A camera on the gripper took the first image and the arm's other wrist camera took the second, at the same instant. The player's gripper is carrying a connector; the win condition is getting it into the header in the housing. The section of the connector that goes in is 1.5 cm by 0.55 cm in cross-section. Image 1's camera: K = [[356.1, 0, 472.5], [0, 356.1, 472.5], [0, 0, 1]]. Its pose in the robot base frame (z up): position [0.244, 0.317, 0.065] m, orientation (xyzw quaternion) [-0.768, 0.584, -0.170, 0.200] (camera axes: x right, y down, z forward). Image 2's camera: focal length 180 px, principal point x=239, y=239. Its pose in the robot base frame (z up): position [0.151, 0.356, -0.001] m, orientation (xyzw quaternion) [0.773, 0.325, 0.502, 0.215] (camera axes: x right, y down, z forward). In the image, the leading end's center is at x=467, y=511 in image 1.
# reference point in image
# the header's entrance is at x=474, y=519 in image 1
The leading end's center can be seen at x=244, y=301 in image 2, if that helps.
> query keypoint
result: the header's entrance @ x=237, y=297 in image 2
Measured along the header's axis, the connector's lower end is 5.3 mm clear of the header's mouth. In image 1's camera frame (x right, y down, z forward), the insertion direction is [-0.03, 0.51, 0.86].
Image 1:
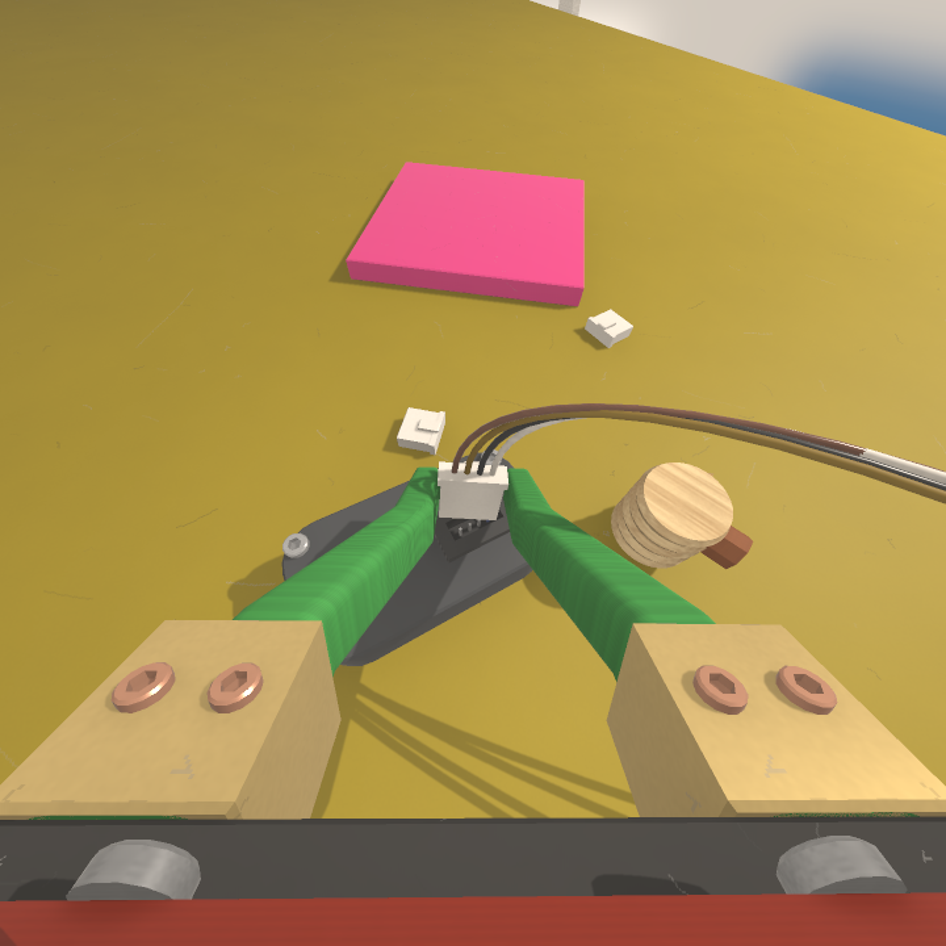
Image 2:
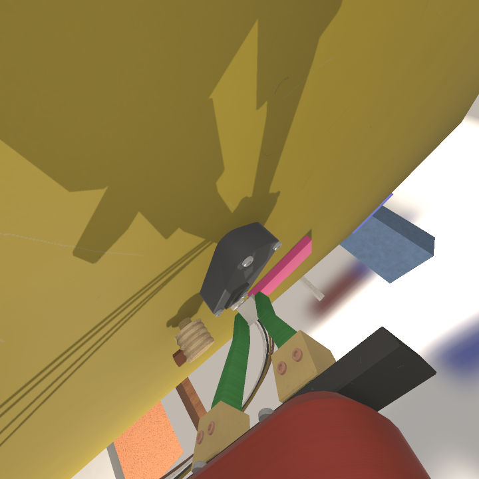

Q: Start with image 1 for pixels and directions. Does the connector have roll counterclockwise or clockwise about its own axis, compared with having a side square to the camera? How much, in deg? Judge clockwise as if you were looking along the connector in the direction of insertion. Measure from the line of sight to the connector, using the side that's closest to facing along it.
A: 7 degrees counterclockwise

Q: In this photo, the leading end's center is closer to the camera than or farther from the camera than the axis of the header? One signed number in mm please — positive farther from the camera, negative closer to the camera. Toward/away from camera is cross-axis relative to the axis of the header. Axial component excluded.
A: 0

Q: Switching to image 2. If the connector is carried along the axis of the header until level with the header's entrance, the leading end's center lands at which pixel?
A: x=239, y=295

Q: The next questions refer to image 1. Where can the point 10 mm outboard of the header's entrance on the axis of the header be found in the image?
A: x=476, y=504

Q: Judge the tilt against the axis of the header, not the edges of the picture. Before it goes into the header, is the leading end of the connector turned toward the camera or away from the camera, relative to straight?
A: toward

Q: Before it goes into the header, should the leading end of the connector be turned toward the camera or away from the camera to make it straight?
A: away

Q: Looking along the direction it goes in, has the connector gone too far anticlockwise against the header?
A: No

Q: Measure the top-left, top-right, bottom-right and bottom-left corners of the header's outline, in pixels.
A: x=445, y=522, x=493, y=499, x=503, y=516, x=454, y=541

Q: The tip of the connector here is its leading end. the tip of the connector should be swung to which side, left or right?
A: right

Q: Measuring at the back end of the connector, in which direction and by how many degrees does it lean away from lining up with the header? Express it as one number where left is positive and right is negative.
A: -4°

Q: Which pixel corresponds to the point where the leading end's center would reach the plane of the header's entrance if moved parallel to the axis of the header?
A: x=467, y=518

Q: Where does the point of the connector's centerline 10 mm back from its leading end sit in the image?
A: x=471, y=486

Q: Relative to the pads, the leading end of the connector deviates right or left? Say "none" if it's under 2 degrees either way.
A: Left

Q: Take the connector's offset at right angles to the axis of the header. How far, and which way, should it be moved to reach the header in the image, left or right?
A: 2 mm right

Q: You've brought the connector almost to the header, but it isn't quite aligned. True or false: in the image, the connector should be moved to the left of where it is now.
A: False

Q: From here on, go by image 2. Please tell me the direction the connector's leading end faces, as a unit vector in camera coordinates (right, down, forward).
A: [-0.68, -0.72, 0.17]

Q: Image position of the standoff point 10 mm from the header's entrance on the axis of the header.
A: x=246, y=308

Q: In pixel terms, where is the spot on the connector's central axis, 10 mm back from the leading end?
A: x=254, y=312

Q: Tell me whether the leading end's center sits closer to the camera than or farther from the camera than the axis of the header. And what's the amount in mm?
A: 1 mm closer
